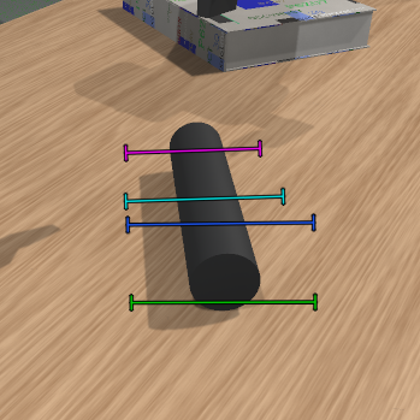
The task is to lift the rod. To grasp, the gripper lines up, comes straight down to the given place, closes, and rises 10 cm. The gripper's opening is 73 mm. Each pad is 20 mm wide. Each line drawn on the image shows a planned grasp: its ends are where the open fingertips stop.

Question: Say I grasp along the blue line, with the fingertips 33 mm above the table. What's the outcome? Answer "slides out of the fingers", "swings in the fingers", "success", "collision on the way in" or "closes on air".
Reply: closes on air
